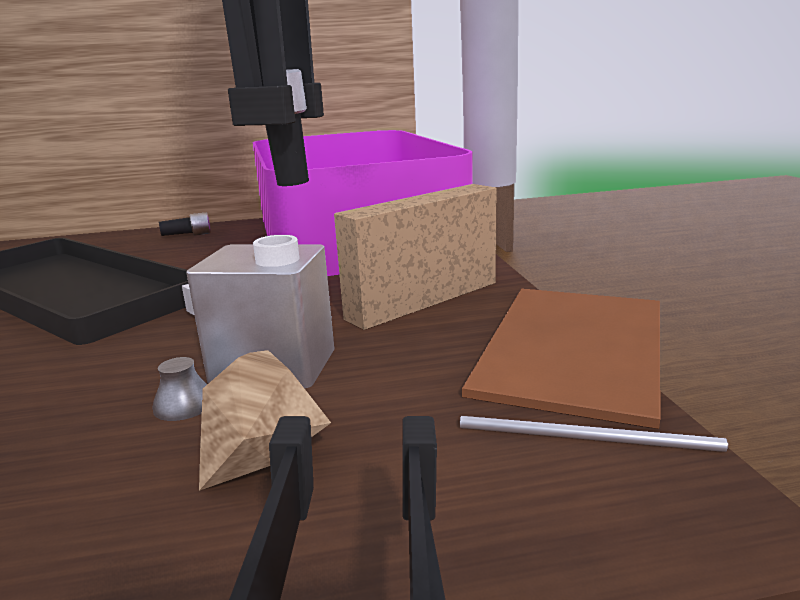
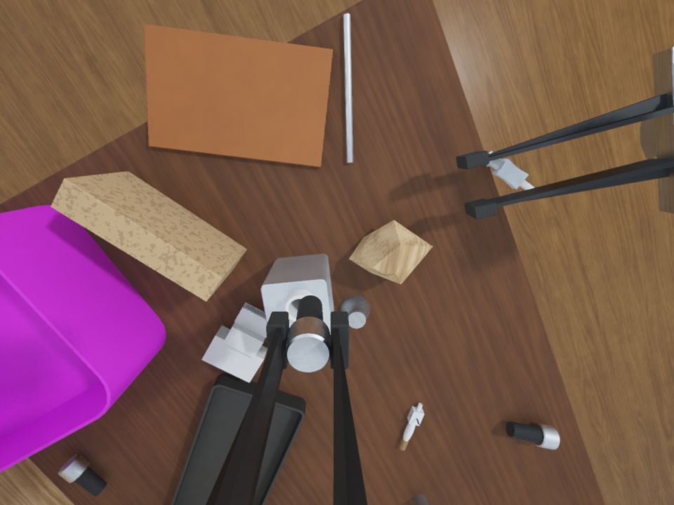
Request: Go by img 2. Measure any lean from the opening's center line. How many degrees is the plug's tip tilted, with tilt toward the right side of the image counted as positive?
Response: -3°

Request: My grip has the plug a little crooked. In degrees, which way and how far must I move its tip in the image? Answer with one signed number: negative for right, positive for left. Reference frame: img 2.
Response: -3°

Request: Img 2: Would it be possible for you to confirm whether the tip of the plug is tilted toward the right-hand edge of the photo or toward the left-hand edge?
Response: It is tilted toward the left-hand edge.

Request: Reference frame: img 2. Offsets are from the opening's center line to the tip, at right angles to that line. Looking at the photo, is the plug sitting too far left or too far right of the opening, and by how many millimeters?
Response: Too far right, 6 mm

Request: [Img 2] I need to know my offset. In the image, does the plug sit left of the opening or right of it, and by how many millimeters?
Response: Right of it, 6 mm

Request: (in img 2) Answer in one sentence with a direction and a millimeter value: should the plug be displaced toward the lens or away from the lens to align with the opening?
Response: It should be displaced 19 mm away from the lens.

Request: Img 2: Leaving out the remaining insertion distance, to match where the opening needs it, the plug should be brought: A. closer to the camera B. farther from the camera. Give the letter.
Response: B
